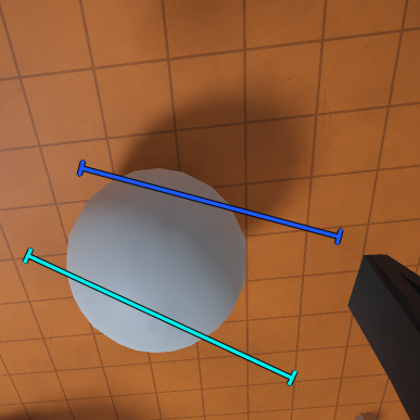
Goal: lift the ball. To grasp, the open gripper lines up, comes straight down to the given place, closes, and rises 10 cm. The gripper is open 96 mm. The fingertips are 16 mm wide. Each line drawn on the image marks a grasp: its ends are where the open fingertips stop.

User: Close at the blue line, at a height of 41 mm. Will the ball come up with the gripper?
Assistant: No
